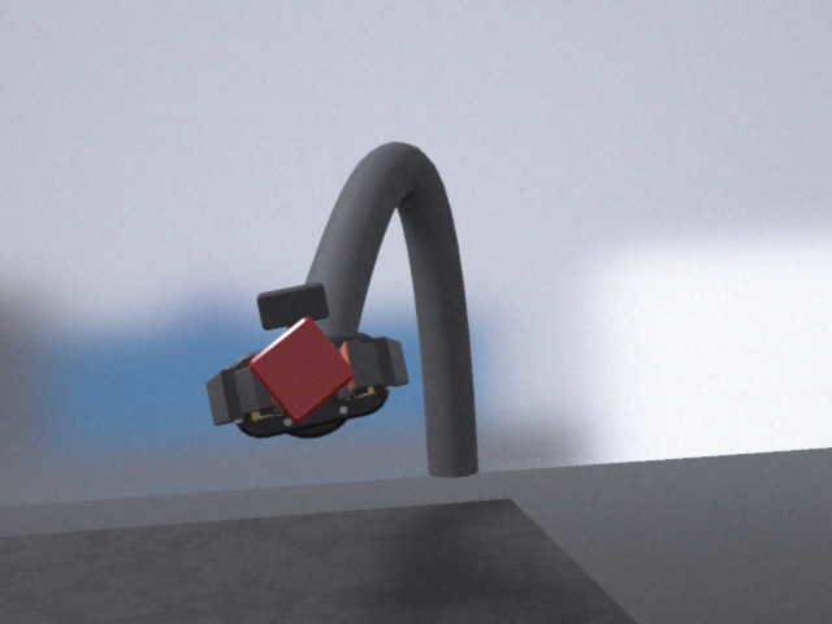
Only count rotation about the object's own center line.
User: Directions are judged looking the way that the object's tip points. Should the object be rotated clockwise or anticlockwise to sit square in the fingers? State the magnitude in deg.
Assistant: Anticlockwise, 27°
